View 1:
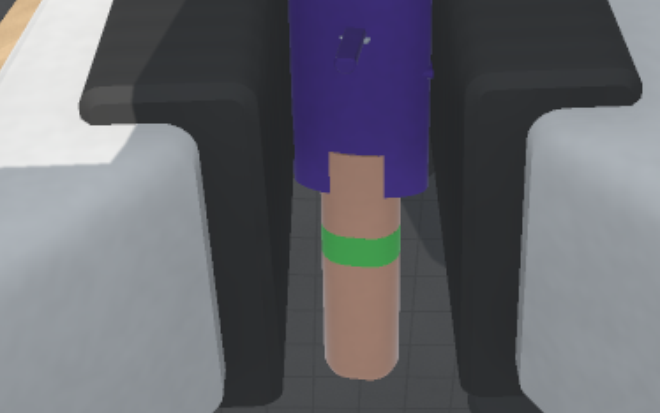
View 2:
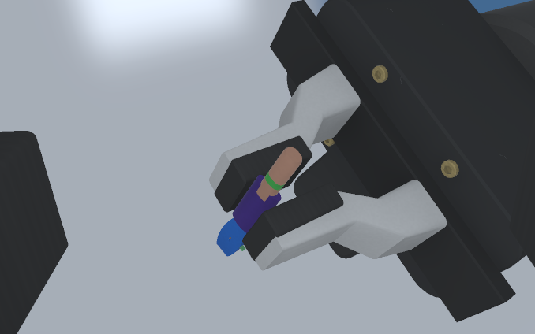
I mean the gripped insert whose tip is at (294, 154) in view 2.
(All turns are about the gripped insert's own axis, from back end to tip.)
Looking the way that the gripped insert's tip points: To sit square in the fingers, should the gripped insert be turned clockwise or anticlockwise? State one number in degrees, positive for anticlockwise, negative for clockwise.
9

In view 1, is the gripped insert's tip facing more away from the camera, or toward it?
Away

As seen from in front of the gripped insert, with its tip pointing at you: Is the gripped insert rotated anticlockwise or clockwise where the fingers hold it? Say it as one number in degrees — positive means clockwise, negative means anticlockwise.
-9
